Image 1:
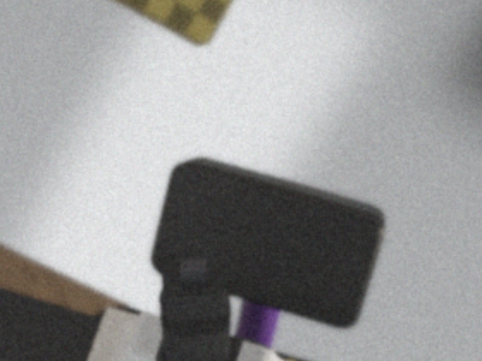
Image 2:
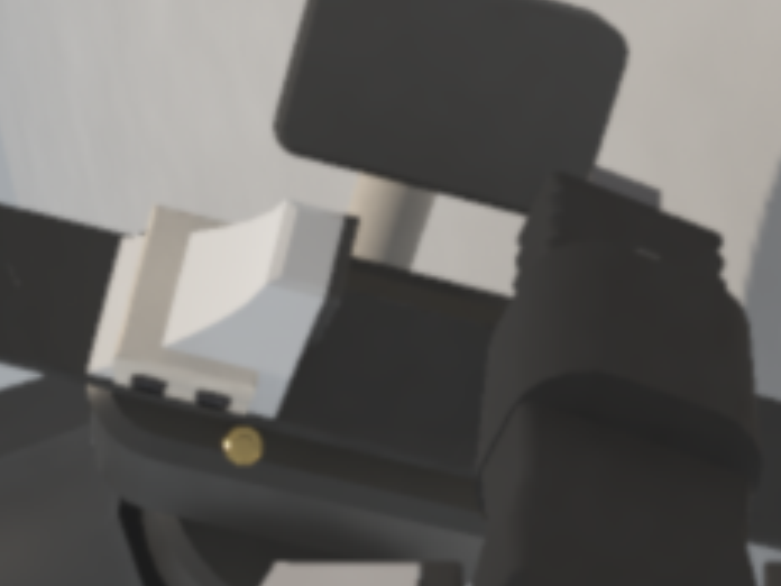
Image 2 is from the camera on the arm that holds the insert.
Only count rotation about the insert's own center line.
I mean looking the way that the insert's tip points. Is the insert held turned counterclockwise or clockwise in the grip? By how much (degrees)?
24° clockwise

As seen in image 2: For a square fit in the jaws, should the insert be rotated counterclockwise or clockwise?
counterclockwise

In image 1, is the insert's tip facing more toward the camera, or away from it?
toward

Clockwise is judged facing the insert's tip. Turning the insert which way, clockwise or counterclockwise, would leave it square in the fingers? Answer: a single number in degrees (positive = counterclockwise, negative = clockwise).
-24

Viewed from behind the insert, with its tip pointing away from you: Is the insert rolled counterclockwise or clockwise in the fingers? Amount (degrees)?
24° clockwise
